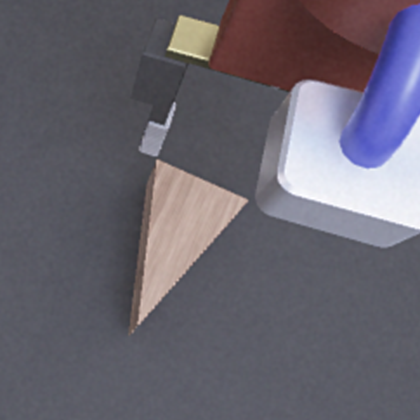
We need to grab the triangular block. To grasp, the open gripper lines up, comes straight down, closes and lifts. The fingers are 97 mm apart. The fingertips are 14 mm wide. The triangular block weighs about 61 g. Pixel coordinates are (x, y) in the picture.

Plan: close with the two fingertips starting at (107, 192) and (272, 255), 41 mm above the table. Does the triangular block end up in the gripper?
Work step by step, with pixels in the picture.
Way in: clear.
Between the pads: nothing. They close 5 mm short of it.
Answer: No
